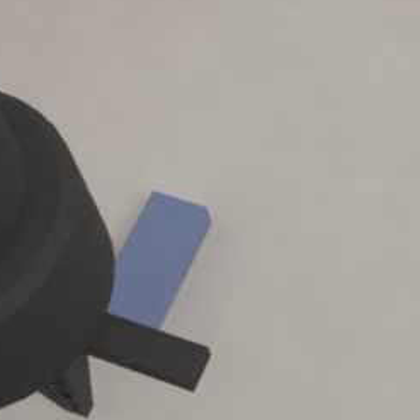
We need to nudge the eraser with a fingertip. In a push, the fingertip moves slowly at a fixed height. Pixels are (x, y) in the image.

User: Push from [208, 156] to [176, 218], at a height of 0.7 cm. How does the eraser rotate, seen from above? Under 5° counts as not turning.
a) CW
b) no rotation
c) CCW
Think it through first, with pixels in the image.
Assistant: In the image, it goes mostly down.
The center of mass is at [150, 269].
The push's line passes through the center of mass.
Pushing down, through the center of mass, slides it with almost no turn.
Answer: b
